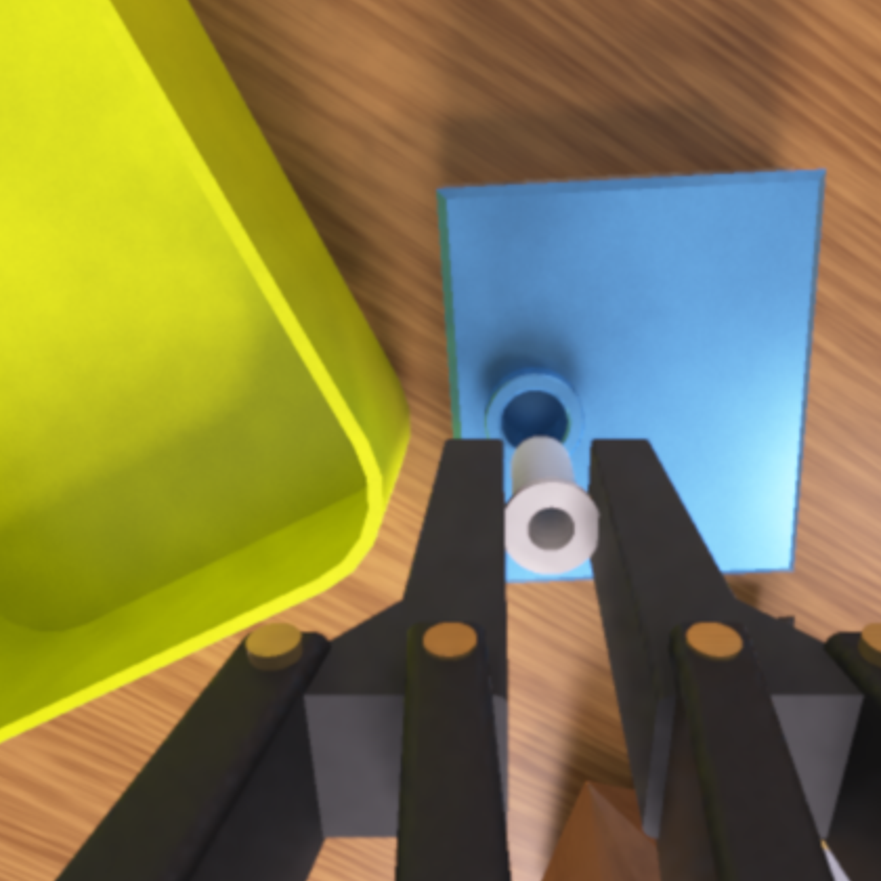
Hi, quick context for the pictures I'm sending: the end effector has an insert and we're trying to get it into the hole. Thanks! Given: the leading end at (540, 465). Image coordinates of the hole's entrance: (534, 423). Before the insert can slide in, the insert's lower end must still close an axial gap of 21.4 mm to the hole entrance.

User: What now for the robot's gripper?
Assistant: It's lined up and straight, so guide it straight in.
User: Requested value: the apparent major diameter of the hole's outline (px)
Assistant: 67 px
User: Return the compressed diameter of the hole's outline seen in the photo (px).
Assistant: 64 px
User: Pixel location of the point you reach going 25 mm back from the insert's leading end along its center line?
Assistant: (550, 526)
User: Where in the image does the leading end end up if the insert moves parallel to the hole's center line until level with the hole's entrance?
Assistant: (534, 428)
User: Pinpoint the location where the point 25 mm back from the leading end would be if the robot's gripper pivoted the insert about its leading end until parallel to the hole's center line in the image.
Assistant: (550, 526)
